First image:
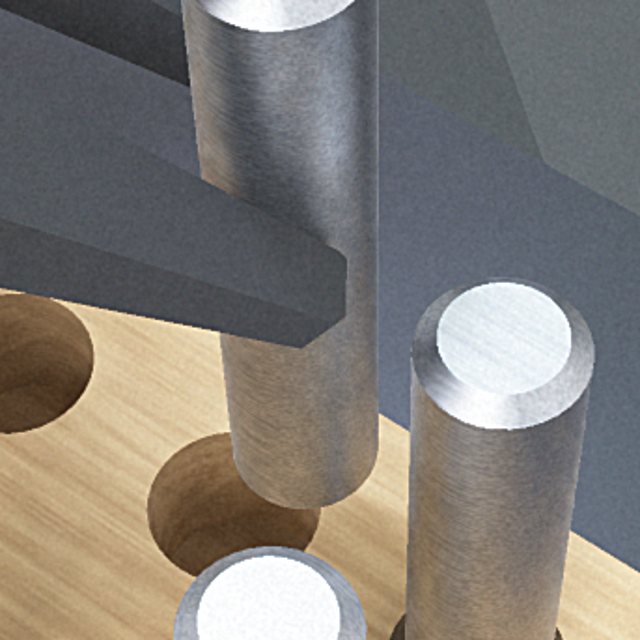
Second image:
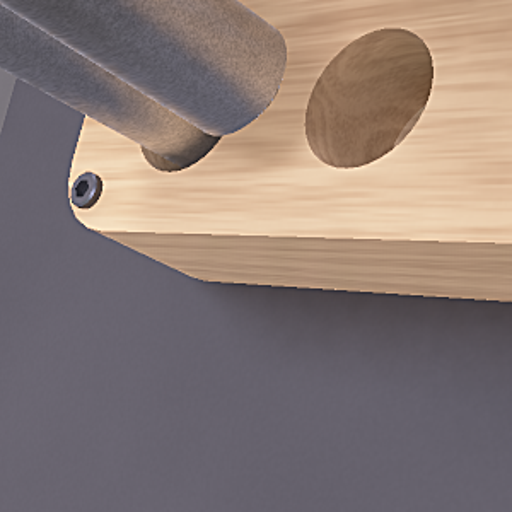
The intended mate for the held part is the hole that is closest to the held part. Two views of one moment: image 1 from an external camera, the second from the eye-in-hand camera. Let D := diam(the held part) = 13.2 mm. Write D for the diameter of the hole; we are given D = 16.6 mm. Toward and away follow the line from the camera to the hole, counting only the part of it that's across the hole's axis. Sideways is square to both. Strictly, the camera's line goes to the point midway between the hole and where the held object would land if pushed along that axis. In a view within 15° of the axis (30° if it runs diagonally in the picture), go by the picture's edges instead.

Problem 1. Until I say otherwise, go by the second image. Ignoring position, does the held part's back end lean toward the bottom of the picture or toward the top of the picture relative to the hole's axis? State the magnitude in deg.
1 degree up
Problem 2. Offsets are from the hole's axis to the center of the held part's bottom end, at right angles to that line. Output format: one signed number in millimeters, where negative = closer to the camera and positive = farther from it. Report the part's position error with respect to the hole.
4.4
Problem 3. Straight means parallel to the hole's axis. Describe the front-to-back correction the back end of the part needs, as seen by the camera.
Leaning toward the camera
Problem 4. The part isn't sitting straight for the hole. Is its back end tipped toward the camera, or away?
Away
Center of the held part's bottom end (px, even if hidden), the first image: (305, 453)
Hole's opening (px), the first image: (233, 506)
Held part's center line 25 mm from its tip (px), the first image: (297, 307)
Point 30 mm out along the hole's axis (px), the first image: (215, 331)
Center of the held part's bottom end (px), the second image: (248, 86)
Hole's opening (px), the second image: (366, 98)
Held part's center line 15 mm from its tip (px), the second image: (158, 26)
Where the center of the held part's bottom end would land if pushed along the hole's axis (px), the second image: (312, 127)
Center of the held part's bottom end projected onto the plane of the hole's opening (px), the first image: (309, 518)
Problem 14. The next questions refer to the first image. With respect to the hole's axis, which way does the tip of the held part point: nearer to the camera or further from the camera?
Further
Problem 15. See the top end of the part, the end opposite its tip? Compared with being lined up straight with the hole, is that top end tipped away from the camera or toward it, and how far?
Toward the camera, 3 degrees.
